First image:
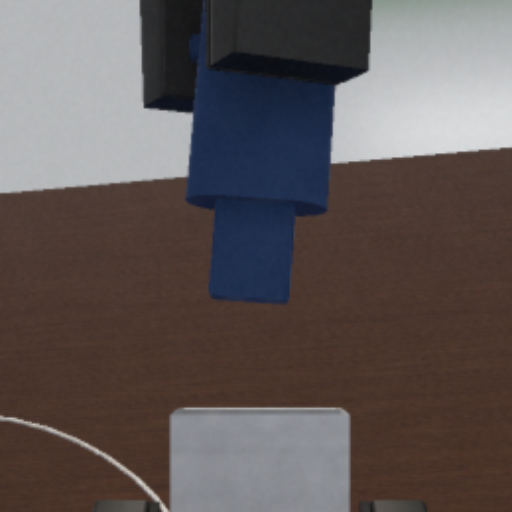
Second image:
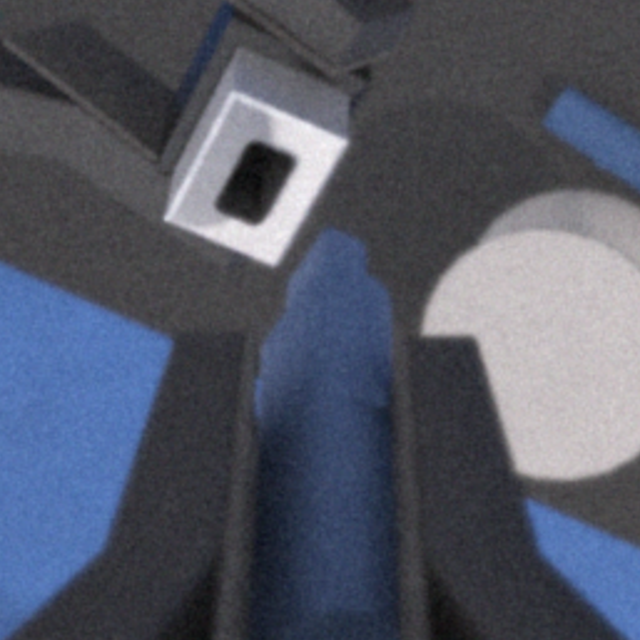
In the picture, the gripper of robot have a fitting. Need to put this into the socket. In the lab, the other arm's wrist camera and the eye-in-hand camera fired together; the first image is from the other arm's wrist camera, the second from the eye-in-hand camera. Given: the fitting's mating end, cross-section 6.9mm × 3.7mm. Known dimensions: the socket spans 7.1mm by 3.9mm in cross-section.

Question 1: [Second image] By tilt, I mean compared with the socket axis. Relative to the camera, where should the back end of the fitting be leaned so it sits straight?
Toward the camera

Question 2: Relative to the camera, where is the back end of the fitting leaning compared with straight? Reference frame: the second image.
Away from the camera

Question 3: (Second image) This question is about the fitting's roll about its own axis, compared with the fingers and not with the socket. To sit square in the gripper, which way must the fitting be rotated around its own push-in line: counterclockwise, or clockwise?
It must be rotated counterclockwise, by 28 degrees.

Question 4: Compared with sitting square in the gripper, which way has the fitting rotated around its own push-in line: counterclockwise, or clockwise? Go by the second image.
It has rotated clockwise, by 28 degrees.

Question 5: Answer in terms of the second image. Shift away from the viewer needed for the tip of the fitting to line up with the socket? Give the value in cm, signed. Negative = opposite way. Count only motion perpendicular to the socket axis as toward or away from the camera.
-0.16

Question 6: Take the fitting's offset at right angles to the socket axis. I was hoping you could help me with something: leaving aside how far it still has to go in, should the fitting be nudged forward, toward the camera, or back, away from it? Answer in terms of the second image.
forward

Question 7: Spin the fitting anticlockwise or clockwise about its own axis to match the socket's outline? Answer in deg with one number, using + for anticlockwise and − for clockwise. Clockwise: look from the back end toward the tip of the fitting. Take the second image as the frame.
2

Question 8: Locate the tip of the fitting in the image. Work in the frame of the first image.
(248, 299)

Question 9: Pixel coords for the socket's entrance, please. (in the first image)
(259, 408)

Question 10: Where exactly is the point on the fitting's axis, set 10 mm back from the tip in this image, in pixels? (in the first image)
(257, 185)

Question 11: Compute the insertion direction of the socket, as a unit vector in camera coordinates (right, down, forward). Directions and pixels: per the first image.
[0.00, 1.00, 0.01]

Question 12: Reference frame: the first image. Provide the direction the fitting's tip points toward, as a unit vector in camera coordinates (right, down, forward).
[-0.08, 1.00, -0.03]

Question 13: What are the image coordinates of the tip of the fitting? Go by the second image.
(326, 264)

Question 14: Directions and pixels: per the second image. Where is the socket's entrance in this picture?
(254, 184)

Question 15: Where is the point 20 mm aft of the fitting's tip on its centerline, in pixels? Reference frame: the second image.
(324, 442)

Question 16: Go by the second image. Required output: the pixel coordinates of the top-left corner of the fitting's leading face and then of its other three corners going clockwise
(326, 223), (368, 242), (325, 302), (285, 285)

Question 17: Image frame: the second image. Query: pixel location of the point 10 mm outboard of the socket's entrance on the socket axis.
(248, 246)

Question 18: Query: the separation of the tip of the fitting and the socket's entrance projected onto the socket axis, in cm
0.94 cm

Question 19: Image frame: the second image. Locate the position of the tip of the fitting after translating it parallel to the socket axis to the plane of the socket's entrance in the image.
(327, 204)

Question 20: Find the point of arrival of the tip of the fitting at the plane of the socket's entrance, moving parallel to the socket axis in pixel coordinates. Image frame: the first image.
(248, 407)

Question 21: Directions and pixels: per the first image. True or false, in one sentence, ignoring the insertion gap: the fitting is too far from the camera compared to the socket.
True, it is too far from the camera.

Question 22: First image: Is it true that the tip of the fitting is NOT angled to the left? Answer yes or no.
no

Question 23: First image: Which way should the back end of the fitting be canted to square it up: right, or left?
It should be canted left.
